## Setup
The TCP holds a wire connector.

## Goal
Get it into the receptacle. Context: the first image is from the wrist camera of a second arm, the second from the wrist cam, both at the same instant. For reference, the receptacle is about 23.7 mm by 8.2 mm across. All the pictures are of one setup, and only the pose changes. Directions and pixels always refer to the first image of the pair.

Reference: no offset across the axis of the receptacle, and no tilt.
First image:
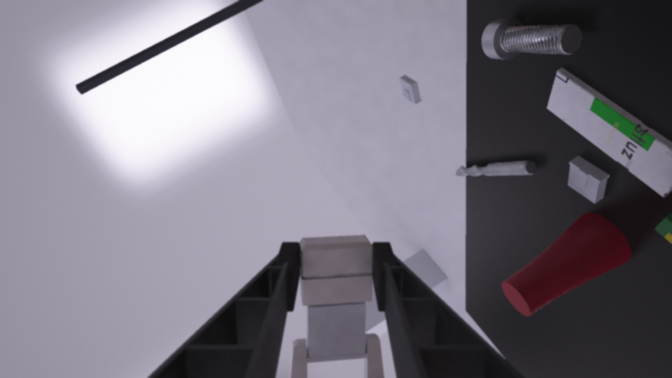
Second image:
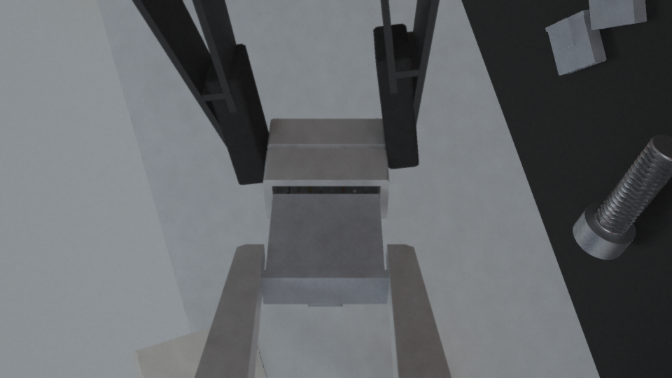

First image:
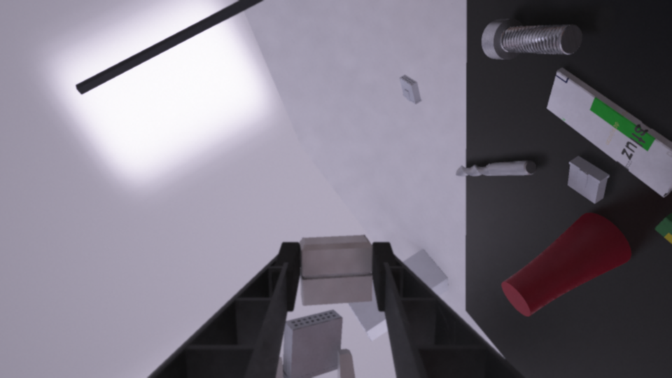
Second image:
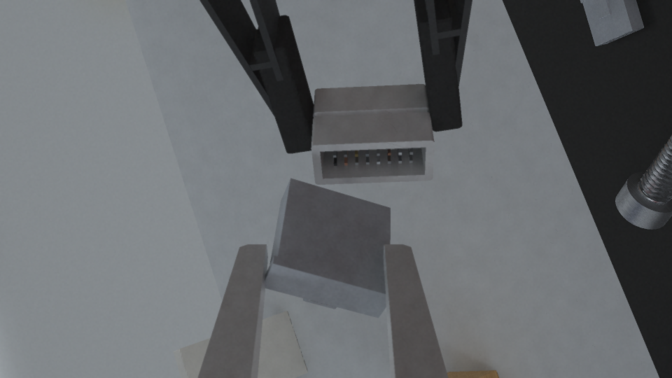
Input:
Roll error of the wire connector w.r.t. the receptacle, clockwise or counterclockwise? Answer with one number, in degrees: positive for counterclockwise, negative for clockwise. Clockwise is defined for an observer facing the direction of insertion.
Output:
-23
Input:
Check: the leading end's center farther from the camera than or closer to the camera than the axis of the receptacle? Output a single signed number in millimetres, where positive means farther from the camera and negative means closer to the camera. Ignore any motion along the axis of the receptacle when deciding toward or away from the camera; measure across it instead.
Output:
1
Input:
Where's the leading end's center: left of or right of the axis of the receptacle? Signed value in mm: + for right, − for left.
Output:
-9
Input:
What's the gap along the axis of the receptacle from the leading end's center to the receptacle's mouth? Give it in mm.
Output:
10 mm

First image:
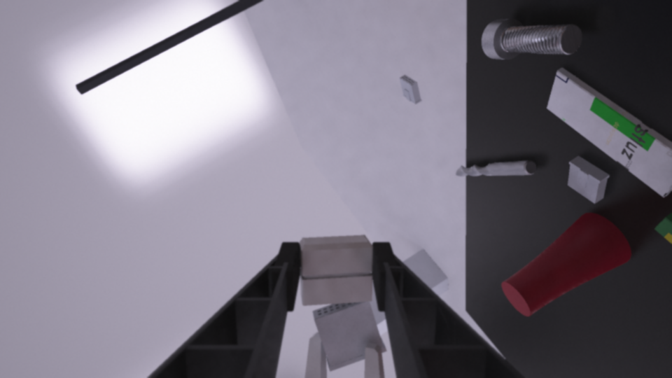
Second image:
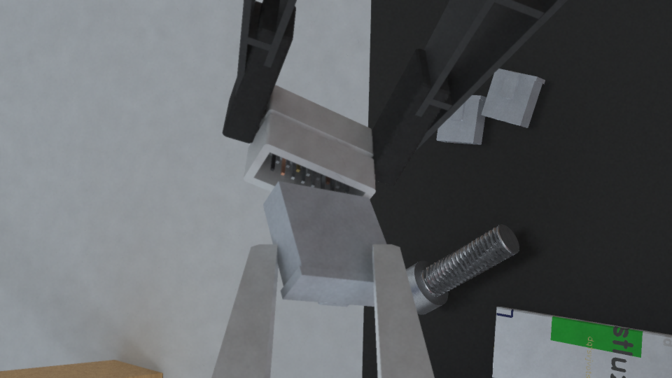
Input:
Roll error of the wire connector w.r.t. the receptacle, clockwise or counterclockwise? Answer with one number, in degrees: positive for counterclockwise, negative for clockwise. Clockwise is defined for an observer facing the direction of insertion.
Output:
0
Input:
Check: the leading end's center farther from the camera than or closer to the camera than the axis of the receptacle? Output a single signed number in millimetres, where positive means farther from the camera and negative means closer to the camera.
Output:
0
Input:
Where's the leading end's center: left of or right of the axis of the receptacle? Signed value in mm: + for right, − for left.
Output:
2
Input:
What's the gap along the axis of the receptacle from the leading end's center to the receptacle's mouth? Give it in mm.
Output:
4 mm

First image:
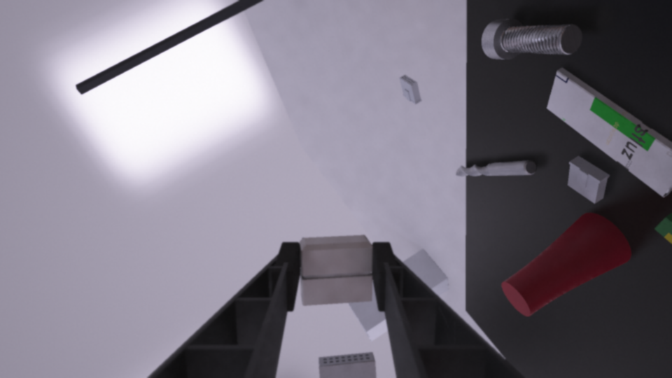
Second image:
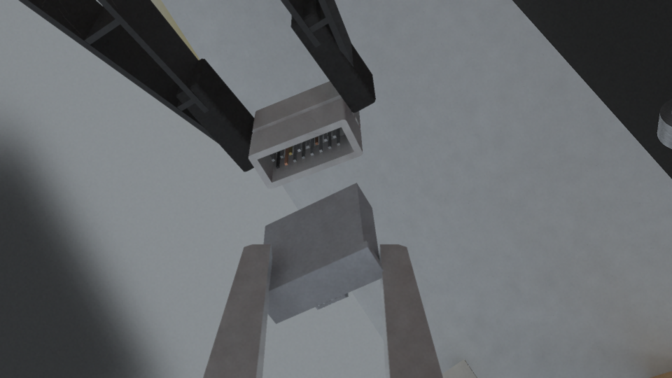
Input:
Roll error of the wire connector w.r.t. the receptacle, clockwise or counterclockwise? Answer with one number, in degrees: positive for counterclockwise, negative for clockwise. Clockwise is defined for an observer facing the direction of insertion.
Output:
4
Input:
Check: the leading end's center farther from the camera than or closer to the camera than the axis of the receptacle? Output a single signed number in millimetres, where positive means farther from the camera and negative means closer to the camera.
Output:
0
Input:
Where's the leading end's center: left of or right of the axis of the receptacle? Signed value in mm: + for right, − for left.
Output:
4
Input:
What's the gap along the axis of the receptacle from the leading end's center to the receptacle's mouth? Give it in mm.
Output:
27 mm

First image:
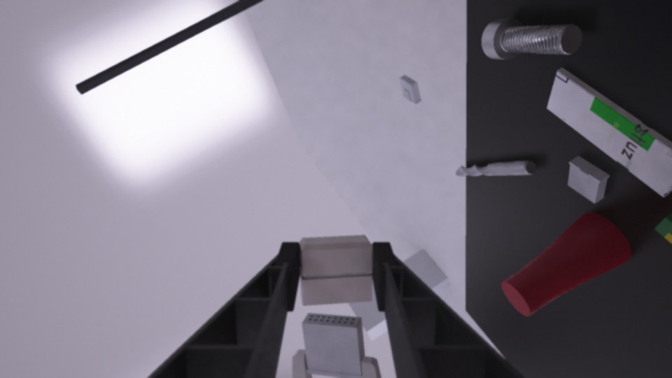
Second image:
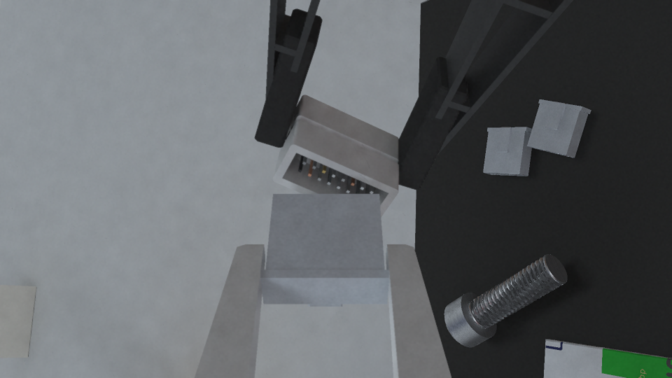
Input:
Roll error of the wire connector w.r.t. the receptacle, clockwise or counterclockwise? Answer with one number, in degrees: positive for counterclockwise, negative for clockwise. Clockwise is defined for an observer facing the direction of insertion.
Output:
26
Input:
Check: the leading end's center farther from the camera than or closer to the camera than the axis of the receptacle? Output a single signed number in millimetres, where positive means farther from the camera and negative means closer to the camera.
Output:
-1
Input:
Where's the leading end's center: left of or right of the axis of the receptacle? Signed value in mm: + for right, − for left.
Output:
-2
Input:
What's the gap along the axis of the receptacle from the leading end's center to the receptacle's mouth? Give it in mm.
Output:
9 mm

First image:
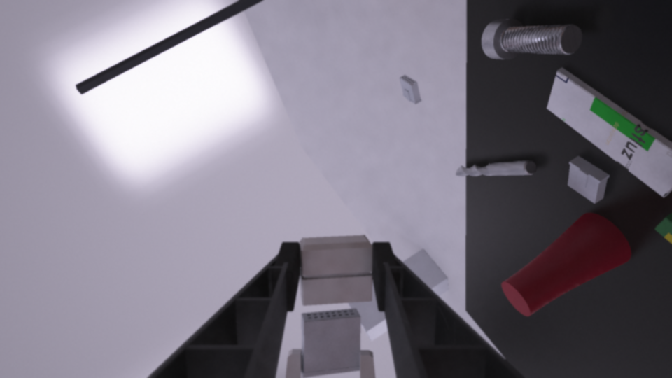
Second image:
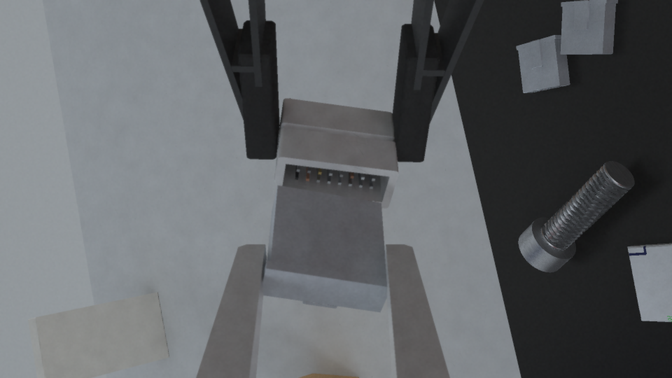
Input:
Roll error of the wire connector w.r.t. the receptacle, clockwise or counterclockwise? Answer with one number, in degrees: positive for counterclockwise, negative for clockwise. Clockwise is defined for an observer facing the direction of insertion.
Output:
-4
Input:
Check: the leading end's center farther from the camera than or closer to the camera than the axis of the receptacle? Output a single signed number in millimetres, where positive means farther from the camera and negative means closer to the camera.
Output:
0
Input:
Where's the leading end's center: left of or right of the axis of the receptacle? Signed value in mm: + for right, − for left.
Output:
-2
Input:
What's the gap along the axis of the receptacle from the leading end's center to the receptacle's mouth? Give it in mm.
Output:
8 mm
